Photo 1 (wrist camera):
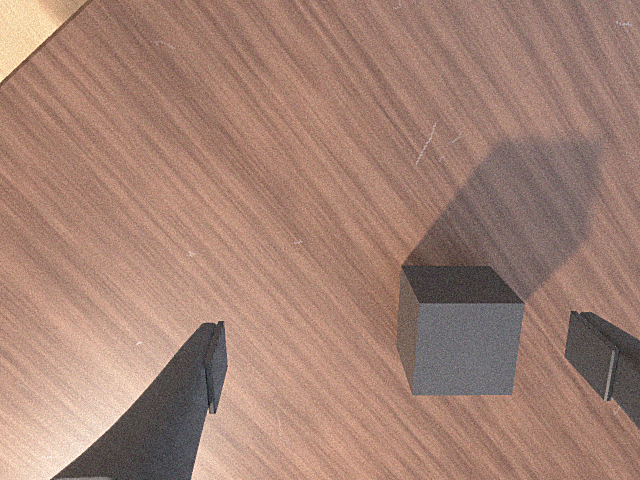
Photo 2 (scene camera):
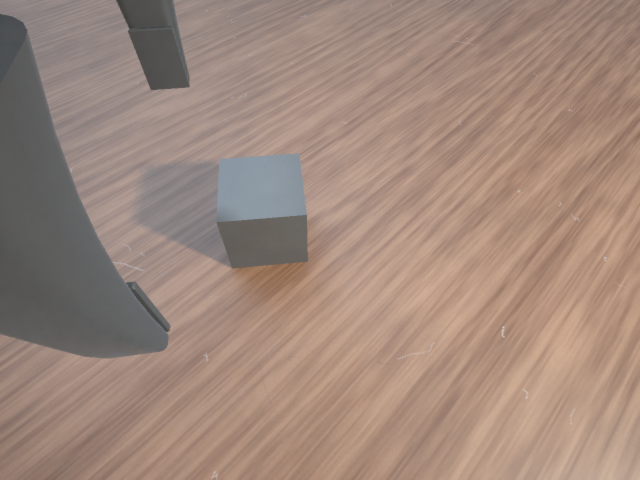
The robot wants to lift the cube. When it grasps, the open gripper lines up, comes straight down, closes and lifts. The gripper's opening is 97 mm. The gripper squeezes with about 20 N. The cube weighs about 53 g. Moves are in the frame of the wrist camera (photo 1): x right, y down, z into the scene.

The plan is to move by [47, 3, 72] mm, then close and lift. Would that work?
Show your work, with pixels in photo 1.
Open fingertips: [368, 317] and [599, 310]
Their height above the table: 14 mm
Way in: clear.
The fingers overlap it by 25 mm from their tips.
Width at the pads: 38 mm
Once gripped, the pads press on it head-on.
Weight: about 53 g
Center of mass: [453, 326], 3 mm horizontally from the middle of where it's gripped
The pads can hold that.
Answer: Yes

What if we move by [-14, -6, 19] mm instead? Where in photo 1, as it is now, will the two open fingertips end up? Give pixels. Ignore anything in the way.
[191, 312] and [495, 304]
